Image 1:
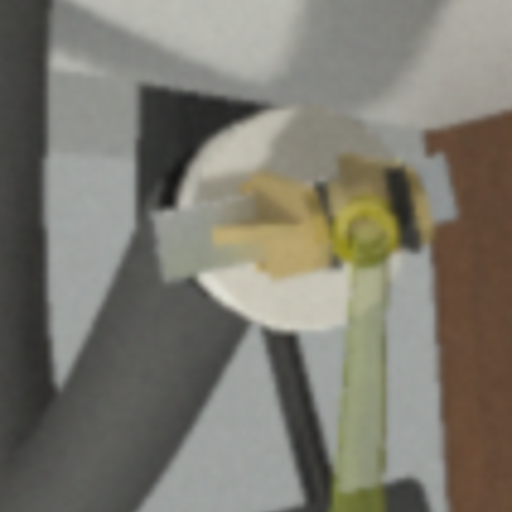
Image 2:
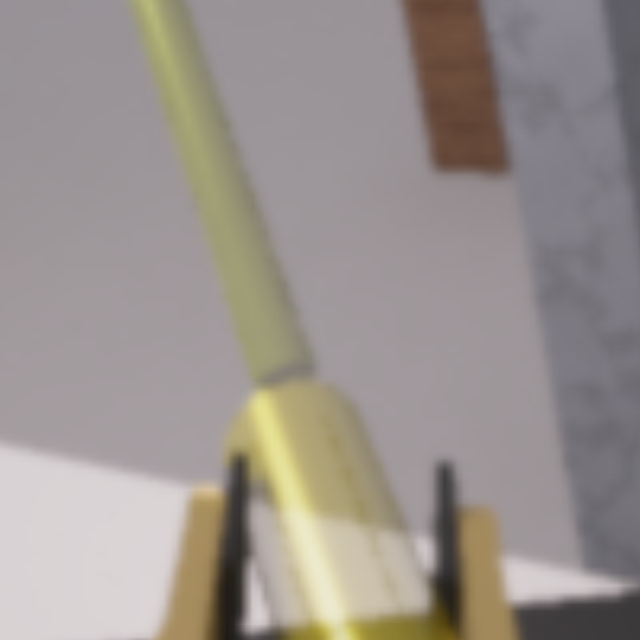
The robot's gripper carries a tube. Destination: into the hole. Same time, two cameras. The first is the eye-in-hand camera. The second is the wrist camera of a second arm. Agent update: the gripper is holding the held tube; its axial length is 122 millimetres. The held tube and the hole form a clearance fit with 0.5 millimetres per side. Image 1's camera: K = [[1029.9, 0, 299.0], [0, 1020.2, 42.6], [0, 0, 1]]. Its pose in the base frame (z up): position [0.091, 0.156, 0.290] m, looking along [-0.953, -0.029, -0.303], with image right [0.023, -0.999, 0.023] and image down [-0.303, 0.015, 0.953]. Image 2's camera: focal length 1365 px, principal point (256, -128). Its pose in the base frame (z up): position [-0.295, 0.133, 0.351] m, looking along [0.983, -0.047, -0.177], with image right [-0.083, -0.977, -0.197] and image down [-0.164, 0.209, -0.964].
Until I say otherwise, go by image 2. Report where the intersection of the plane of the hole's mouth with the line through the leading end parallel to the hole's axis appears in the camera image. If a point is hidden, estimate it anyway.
(305, 431)

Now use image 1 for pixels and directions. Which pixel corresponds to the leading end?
(371, 238)

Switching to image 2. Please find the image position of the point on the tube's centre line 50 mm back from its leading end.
(177, 59)

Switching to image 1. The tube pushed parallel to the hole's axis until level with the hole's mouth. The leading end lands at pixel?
(371, 235)

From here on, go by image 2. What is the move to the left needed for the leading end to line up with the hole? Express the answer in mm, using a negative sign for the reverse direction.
2

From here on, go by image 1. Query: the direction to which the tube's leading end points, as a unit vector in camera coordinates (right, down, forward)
[0.09, -0.31, 0.95]

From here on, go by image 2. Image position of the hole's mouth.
(291, 436)

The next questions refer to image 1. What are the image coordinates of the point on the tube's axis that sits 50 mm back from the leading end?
(364, 374)

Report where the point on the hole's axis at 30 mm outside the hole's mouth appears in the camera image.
(361, 247)

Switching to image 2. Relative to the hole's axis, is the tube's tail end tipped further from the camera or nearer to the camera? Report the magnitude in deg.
Nearer, 24°

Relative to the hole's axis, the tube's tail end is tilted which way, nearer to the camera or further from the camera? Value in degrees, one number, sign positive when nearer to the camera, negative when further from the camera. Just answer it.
24

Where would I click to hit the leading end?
(286, 378)

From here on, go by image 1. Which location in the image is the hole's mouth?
(364, 235)

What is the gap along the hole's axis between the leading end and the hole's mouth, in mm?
9 mm

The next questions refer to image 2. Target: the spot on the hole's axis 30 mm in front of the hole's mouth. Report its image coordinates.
(234, 276)

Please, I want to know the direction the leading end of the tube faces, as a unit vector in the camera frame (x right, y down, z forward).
[0.30, 0.67, -0.68]
